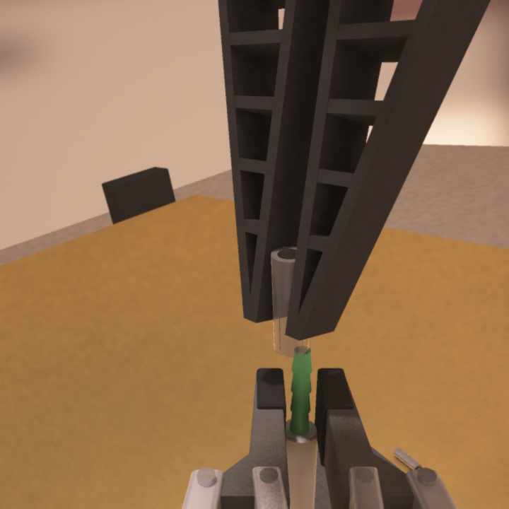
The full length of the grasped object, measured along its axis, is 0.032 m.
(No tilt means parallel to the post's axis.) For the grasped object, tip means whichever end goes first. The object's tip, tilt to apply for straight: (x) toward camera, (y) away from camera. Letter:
x
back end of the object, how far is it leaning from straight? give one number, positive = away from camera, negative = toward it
-5°
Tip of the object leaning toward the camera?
No
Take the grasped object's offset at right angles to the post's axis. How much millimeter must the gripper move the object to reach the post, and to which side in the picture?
3.5 mm to the right
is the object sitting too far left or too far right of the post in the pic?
too far left
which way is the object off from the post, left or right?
left
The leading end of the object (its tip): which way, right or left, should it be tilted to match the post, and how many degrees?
Left, 2°
